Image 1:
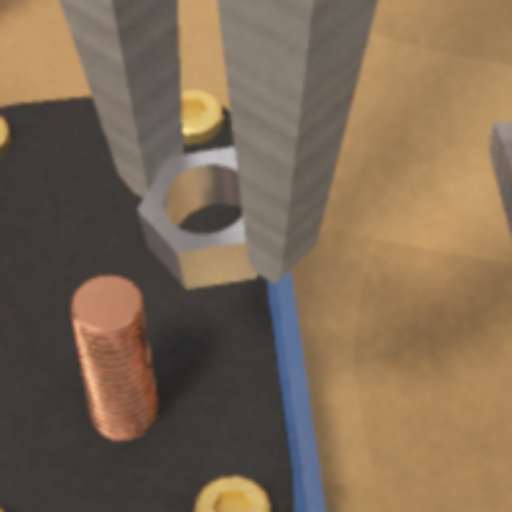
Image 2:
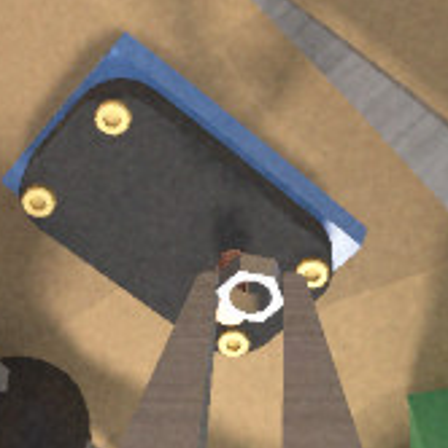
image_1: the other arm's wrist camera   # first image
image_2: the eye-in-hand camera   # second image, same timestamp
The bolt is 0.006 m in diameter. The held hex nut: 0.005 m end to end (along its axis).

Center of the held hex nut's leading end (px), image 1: (215, 237)
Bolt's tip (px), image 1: (106, 302)
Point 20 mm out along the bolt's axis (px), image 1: (77, 129)
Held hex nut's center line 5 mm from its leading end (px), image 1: (207, 199)
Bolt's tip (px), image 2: (230, 312)
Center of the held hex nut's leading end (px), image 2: (252, 277)
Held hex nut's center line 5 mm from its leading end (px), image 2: (250, 296)
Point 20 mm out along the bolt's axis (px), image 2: (224, 385)
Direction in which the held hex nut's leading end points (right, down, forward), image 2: [0.02, -0.69, 0.73]
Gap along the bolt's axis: 3 mm
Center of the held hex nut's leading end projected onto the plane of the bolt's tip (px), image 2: (252, 268)
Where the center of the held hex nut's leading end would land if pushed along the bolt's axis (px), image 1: (217, 260)
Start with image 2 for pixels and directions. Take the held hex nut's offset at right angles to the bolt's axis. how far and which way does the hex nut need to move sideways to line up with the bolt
3 mm left
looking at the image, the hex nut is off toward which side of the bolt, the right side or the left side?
the right side
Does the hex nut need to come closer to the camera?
No.
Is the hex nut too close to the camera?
Yes.
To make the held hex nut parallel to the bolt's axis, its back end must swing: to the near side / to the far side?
Near side
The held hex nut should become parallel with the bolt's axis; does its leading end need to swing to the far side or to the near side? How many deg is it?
Far side, 6°
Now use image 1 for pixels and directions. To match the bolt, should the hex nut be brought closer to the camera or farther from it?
Closer
